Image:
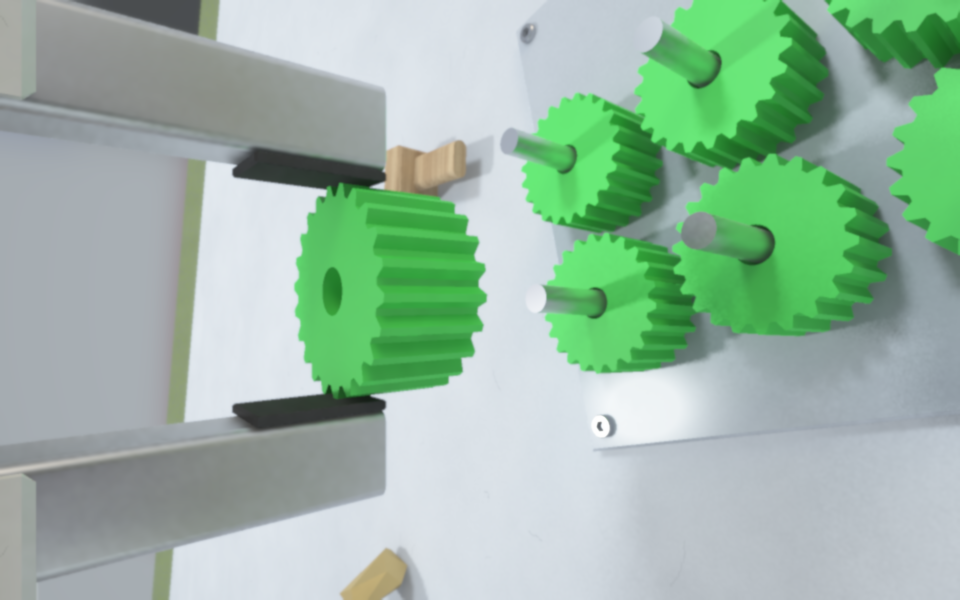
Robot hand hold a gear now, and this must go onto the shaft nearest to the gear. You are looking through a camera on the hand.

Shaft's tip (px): [535, 298]
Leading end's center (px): [427, 292]
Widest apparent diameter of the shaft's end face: 29 px
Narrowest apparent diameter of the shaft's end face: 20 px
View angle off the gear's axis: 57°
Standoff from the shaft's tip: 26 mm
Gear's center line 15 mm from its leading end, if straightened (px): [334, 285]
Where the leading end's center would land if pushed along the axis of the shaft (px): [545, 301]
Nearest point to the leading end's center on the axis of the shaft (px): [418, 288]
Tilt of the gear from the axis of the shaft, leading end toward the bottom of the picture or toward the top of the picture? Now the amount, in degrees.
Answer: Up, 3°
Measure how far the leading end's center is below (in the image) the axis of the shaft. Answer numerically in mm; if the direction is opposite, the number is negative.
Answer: 0
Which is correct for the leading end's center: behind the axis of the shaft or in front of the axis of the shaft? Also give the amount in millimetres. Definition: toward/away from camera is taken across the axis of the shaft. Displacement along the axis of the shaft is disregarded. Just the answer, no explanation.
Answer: In front, 3 mm
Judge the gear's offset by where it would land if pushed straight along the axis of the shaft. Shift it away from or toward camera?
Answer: Away
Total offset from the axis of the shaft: 3 mm
